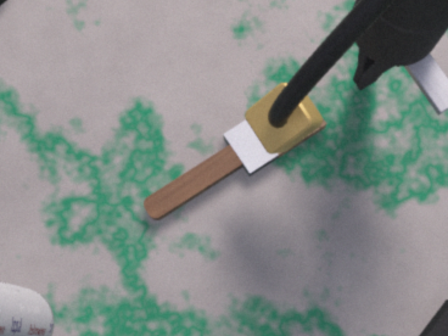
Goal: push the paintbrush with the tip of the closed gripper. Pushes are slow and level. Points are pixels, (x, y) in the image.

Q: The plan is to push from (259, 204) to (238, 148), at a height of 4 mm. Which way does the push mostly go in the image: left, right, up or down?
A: up

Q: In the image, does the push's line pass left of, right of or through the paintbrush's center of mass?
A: Through it

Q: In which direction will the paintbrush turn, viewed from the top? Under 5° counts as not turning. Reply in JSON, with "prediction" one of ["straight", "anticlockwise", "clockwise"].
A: {"prediction": "straight"}
